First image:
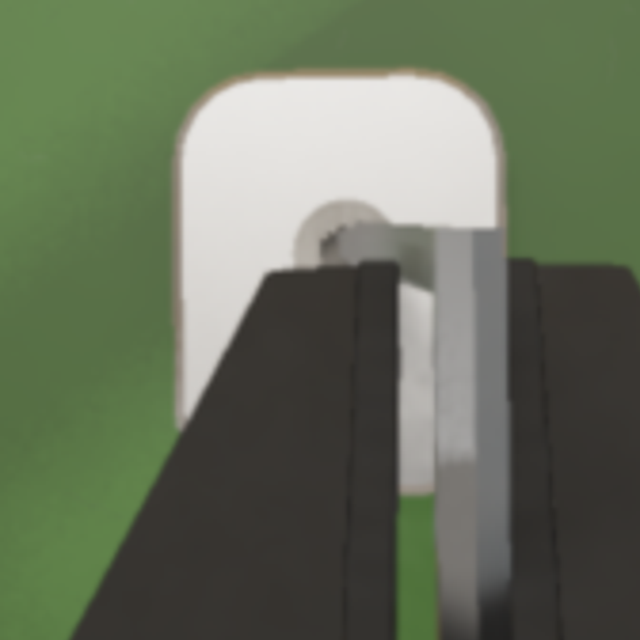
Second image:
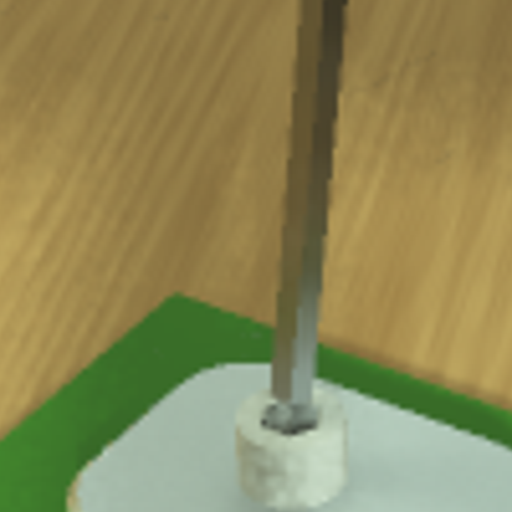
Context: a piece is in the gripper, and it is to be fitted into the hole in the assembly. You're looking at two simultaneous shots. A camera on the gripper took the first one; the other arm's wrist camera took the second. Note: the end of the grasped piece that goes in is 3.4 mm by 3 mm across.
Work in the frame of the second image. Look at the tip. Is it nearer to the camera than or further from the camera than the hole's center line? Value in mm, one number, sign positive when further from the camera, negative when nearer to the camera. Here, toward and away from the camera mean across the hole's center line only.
+1.1
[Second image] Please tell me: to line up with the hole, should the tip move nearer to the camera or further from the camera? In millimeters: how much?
Nearer, 1.1 mm
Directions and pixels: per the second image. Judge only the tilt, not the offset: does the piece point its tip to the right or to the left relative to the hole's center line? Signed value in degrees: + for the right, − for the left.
-5
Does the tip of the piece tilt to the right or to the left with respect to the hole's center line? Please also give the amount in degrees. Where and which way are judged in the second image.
Left, 5 degrees
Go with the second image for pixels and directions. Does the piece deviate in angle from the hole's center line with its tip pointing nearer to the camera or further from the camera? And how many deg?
Nearer, 2 degrees
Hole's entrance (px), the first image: (346, 252)
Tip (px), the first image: (358, 244)
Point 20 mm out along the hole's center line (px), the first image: (339, 242)
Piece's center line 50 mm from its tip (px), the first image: (417, 256)
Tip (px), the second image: (291, 394)
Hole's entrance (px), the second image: (291, 417)
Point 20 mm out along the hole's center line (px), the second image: (287, 166)
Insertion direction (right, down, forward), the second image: [0.02, 0.71, 0.71]
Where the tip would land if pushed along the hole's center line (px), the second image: (291, 408)
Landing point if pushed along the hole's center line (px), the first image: (358, 244)
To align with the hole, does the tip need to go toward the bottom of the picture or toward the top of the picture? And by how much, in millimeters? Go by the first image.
Down, 0.6 mm
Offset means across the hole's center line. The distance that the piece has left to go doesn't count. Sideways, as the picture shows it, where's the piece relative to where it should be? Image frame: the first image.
Too far right
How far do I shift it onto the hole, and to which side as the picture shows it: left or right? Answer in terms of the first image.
0.9 mm to the left
